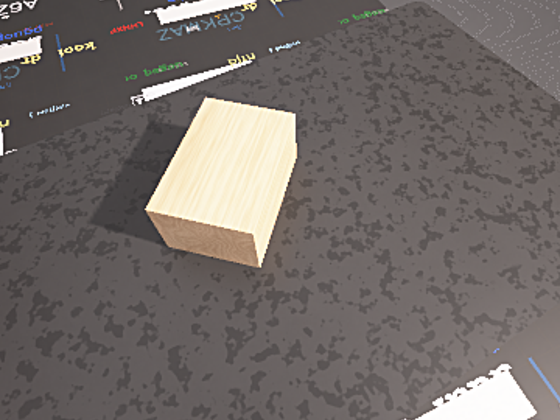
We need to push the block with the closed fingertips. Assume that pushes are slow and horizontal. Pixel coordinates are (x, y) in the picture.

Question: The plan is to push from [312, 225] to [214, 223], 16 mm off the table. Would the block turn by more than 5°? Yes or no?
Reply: Yes

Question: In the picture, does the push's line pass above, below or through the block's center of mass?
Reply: Below it

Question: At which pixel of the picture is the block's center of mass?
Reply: [232, 180]

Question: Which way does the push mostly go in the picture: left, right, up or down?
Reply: left
